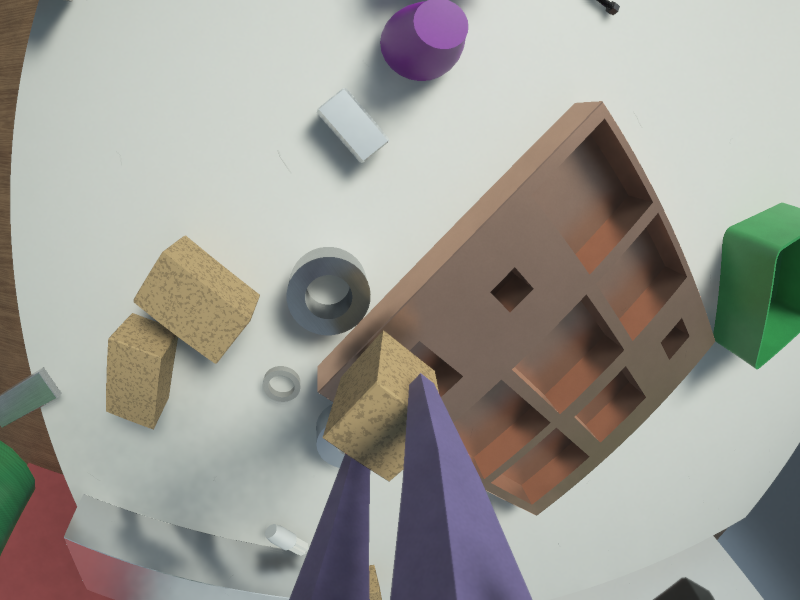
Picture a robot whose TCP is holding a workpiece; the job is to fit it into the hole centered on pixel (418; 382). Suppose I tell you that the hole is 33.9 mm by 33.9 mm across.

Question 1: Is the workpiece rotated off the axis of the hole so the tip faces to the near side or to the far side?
Far side
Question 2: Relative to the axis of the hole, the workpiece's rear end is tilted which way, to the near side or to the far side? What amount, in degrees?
Near side, 10.5 degrees
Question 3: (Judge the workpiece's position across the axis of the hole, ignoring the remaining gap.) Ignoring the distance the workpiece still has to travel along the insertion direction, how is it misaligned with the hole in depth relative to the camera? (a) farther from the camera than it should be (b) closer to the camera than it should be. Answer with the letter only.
b
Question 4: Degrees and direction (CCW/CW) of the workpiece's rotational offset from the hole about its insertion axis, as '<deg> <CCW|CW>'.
3.3 CCW
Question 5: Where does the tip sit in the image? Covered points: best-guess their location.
[387, 373]
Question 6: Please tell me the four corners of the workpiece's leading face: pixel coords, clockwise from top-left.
[383, 331], [432, 370], [391, 412], [343, 376]
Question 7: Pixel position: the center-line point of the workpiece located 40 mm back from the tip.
[384, 421]
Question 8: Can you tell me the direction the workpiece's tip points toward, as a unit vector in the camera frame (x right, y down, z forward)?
[0.00, -0.26, 0.97]
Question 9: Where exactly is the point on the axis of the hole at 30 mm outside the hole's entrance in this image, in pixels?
[433, 419]
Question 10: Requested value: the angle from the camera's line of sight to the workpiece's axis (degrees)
25.7 degrees
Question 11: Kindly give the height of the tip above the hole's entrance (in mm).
14.6 mm
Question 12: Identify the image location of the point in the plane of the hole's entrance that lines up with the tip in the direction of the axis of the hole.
[382, 357]
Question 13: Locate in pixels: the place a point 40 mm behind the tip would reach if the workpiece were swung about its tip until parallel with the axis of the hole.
[404, 432]
